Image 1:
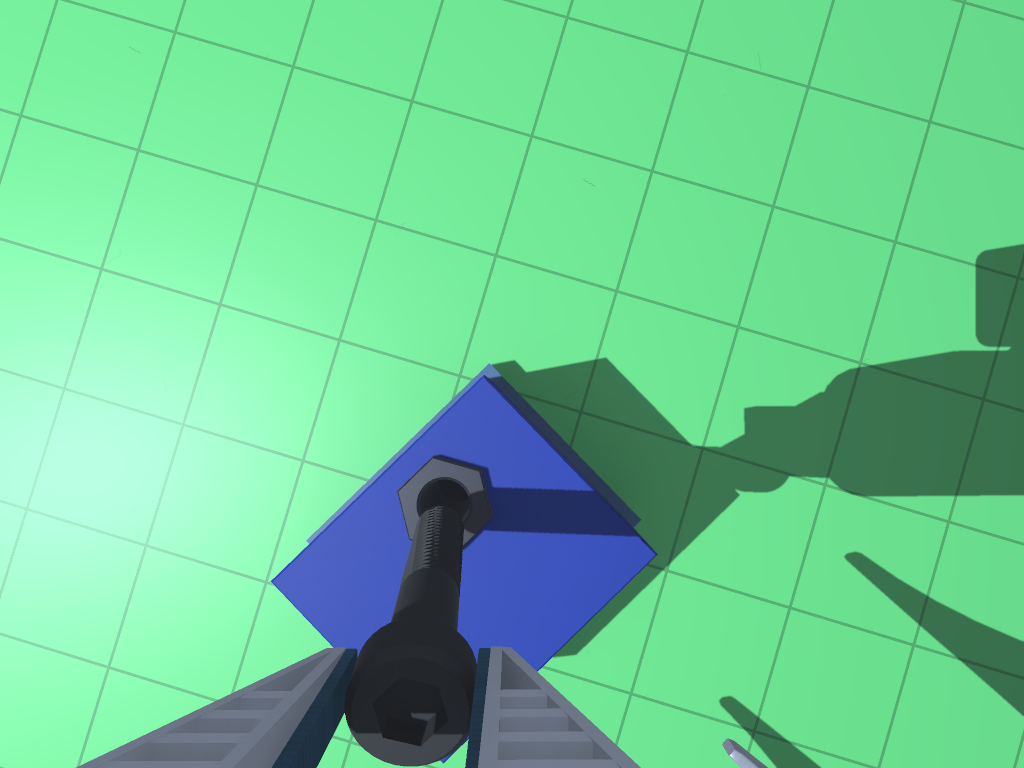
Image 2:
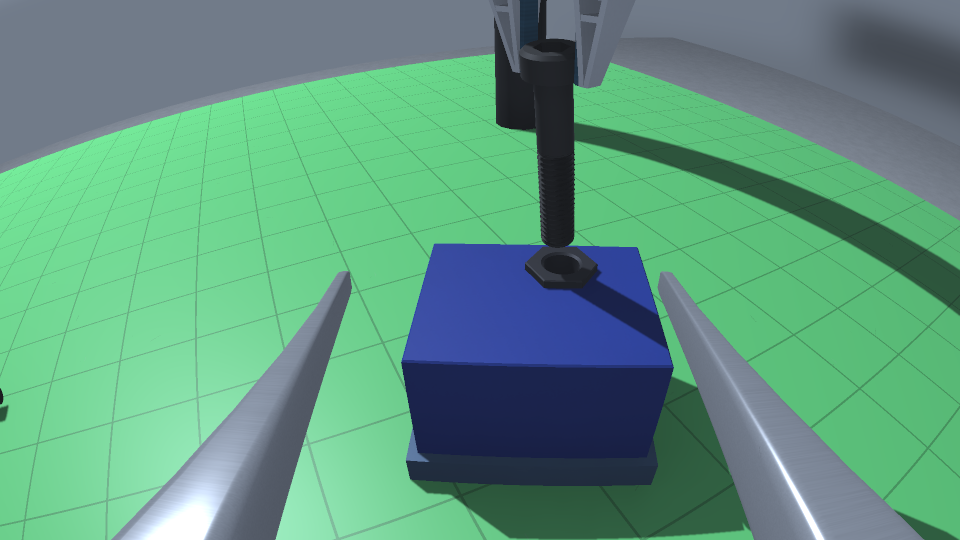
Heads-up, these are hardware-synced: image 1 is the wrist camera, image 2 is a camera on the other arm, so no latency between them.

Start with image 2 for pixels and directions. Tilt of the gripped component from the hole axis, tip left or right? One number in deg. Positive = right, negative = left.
+3
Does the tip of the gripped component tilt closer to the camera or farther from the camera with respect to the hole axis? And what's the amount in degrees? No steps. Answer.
Farther, 8 degrees
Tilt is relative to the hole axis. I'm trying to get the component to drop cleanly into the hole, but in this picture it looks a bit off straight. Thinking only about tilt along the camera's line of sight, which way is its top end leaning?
Toward the camera
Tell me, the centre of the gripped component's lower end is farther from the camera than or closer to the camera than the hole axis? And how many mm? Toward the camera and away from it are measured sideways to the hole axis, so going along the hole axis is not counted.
Closer, 3 mm
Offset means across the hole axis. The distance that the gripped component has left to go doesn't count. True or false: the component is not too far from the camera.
True
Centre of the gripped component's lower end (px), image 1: (440, 527)
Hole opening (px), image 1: (444, 505)
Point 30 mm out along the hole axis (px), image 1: (430, 530)
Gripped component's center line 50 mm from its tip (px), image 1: (422, 637)
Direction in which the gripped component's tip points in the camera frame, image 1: [-0.04, -0.13, 0.99]
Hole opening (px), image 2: (561, 262)
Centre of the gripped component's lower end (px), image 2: (557, 237)
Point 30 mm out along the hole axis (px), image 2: (566, 188)
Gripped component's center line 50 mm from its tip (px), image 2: (554, 106)
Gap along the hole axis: 12 mm
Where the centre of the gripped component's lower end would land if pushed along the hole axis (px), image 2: (556, 266)
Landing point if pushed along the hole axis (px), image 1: (445, 517)
